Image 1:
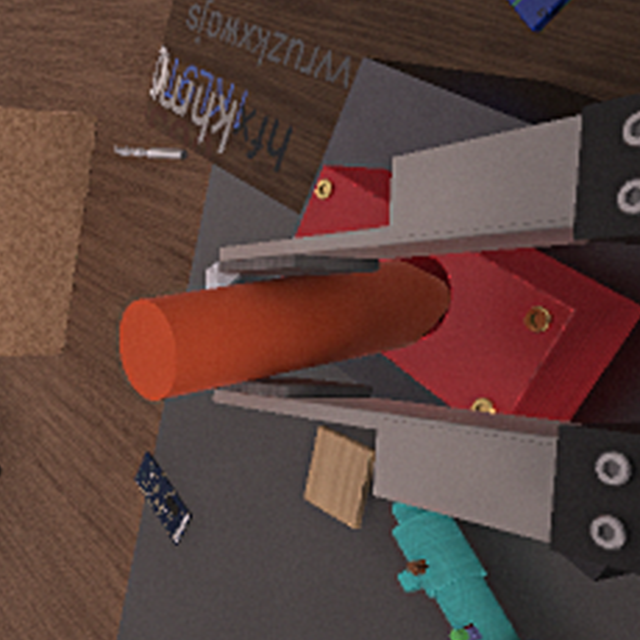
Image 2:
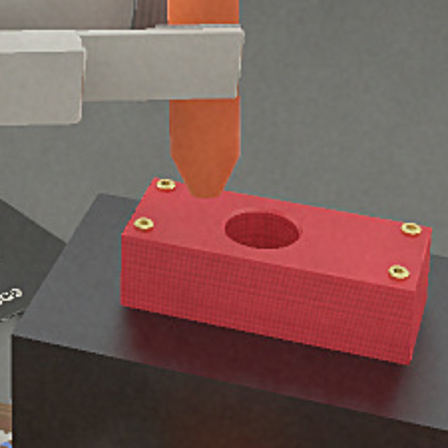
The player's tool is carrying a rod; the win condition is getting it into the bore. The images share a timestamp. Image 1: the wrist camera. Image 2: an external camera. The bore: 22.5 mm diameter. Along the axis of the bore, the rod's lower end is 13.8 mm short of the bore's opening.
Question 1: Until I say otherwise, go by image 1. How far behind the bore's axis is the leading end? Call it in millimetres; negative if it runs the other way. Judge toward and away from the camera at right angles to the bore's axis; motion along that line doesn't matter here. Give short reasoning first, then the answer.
Image 1: leading end at (432, 297), bore at (411, 296)
Image 2: leading end at (205, 192), bore at (261, 227)
Let g be the gap along the axis, d the offset away from image 1's camera, and s the offset downward in image 1
s ≈ 0.4 mm
In image 1 it looks -4.6 mm out along the axis: 0.65 g + 0.76 d = -4.6
In image 2 it looks -17.2 mm across the axis (right is positive): 0.95 d - 0.32 s = -17.2
Solving: g = 13.9 mm, d = -18.0 mm
So: -18.0

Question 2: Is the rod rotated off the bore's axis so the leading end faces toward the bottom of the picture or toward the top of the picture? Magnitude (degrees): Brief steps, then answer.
Leading end at (432, 297)
50 mm back along its center line: (270, 327)
If it were straight, that would be at (268, 300)
The difference has a component of 27.3 px toward the bottom of the picture
At about 4.58 px/mm, that's 27.3 / 4.58 = 6.0 mm
Its tail end leans asin(6.0 / 50) = 7° that way, so its leading end points toward the top of the picture
So: up, 7 degrees

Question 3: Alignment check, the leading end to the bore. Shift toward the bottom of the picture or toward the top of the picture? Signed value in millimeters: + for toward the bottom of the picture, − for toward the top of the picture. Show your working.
Leading end at (432, 297), bore at (411, 296)
Gap along the axis ≈ 13.8 mm
Pushed straight in, it lands at (472, 296)
Its miss has a component of 1.4 px toward the bottom of the picture
Scale that way ≈ 3.9 px/mm
Offset = 1.4 / 3.9 = 0.4 mm
So: -0.4
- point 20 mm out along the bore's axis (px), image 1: (355, 297)
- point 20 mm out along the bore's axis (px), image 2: (264, 169)
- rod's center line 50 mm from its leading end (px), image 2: (203, 35)
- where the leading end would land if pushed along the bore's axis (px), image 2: (204, 232)

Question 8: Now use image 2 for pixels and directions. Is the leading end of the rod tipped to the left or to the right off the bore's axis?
right

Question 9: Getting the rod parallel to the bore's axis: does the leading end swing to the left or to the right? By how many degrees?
left, 2 degrees

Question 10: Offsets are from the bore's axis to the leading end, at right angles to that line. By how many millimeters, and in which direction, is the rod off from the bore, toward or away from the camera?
5.1 mm toward the camera

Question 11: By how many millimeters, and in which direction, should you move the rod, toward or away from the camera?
5.1 mm away from the camera
